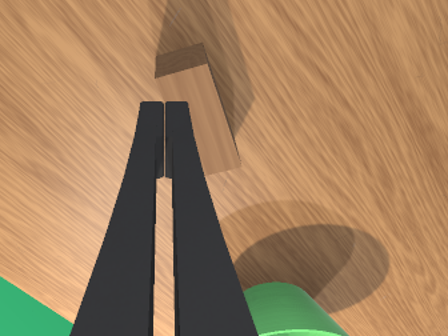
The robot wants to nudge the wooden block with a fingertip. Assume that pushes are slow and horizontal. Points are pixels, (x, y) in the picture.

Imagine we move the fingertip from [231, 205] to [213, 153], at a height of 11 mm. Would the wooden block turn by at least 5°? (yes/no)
no

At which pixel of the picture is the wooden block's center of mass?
[199, 112]

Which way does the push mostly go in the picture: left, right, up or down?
up
